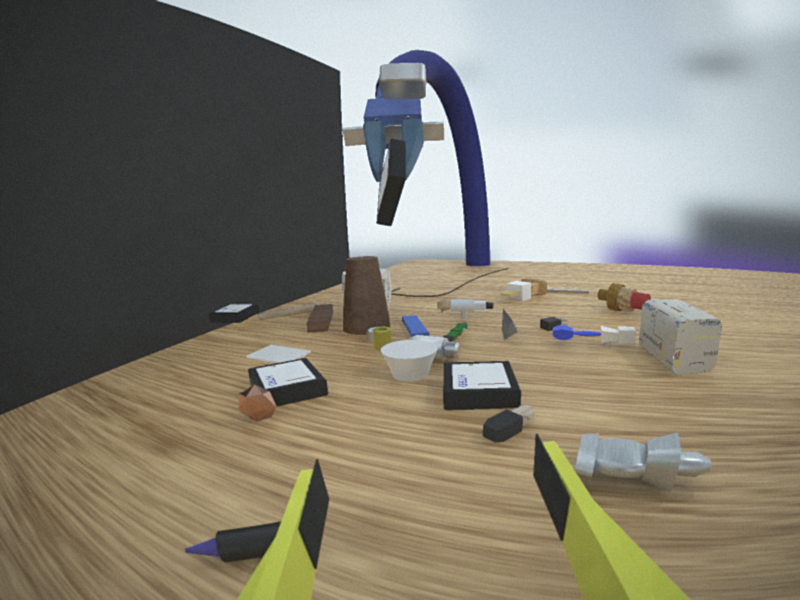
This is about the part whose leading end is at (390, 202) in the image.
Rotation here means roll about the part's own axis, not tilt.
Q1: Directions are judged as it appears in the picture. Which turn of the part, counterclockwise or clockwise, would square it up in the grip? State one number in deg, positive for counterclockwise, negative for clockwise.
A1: 17.4
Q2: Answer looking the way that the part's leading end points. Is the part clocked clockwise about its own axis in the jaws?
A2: No
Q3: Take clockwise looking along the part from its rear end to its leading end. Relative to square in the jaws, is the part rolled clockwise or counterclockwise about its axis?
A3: Counterclockwise
